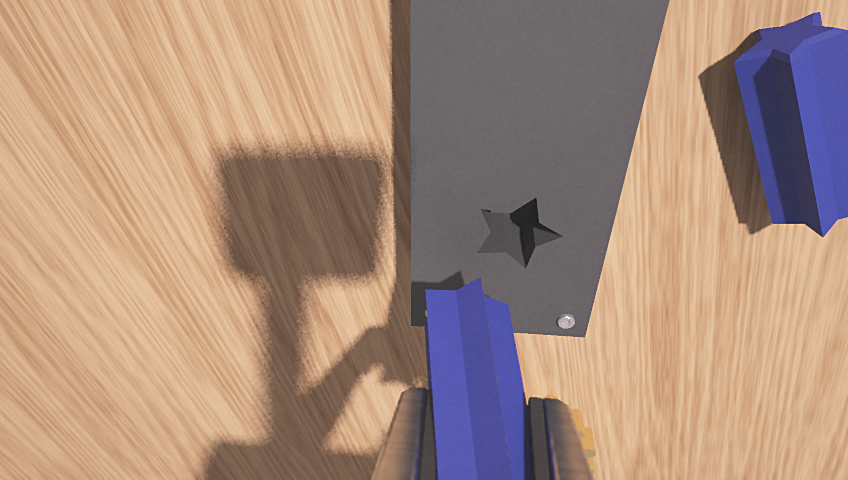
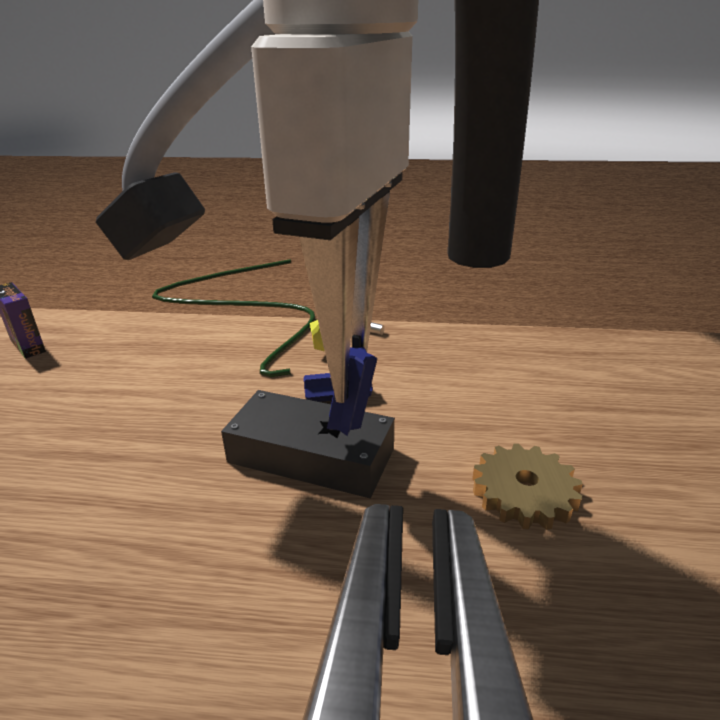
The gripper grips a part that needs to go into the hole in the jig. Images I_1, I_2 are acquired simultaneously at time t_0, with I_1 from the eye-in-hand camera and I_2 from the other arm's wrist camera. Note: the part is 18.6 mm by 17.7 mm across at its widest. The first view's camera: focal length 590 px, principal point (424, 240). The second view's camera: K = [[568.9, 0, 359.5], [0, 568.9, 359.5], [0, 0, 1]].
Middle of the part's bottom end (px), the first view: (461, 301)
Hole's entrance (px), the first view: (516, 233)
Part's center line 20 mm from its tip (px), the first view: (472, 387)
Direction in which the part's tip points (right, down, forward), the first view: [-0.05, -0.73, 0.68]
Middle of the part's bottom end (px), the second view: (342, 426)
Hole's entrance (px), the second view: (332, 427)
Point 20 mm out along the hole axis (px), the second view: (331, 398)
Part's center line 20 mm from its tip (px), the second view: (349, 394)
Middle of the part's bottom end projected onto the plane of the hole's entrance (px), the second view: (342, 443)
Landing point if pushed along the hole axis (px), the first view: (463, 267)
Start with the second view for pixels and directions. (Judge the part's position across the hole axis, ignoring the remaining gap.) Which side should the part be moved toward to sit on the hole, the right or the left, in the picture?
left
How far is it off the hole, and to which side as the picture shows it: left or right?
5.1 mm to the right
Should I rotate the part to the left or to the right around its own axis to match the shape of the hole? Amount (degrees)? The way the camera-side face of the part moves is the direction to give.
1° right
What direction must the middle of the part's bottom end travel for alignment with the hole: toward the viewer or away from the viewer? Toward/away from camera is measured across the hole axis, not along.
Away
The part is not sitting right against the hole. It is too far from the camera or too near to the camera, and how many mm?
Too near to the camera, by 14.0 mm.
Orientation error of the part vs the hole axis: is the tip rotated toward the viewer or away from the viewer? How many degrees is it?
3° toward
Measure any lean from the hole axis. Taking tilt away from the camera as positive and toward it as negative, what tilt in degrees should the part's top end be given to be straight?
-3°
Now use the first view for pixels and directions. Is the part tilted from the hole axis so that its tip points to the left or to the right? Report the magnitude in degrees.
7° left
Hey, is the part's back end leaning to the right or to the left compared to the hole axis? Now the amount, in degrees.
7° right
